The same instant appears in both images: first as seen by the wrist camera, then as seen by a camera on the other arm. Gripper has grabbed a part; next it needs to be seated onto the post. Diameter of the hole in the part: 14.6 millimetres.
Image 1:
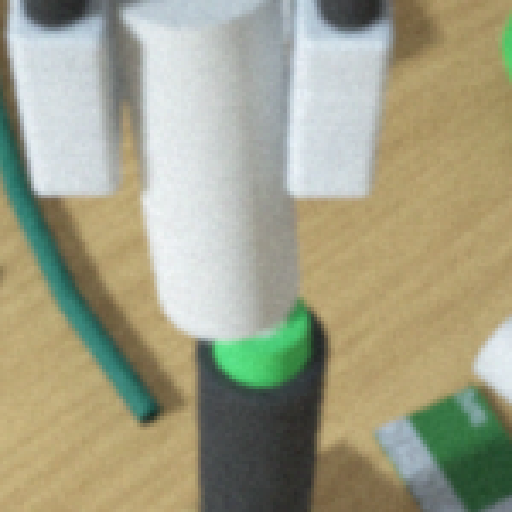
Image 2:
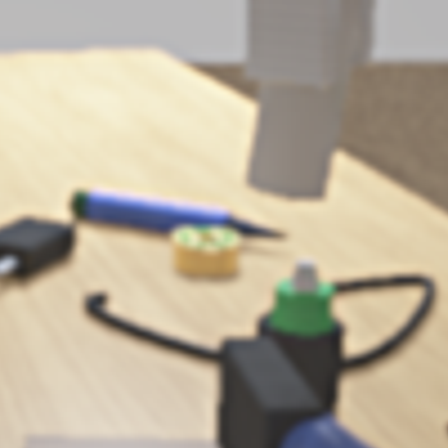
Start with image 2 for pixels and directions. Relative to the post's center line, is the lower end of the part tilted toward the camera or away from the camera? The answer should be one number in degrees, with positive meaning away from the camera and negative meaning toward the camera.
-3
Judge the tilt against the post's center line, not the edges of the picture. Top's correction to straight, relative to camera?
3° toward the camera.
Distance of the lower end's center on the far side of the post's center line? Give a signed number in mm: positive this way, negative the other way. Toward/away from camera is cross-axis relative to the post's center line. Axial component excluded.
6.3
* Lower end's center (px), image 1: (230, 286)
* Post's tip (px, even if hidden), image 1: (264, 294)
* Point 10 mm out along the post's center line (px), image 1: (266, 251)
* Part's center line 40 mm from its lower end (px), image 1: (200, 36)
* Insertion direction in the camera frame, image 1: [-0.03, 0.52, 0.86]
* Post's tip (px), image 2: (306, 261)
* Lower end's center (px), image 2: (284, 190)
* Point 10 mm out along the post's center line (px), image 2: (309, 213)
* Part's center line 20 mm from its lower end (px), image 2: (302, 93)
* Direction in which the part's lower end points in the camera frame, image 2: [-0.12, 0.94, 0.32]
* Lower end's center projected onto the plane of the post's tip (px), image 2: (281, 250)
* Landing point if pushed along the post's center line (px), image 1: (229, 339)
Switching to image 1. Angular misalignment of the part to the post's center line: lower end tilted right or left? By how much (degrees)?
Right, 5°
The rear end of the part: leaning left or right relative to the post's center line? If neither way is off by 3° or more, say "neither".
Left
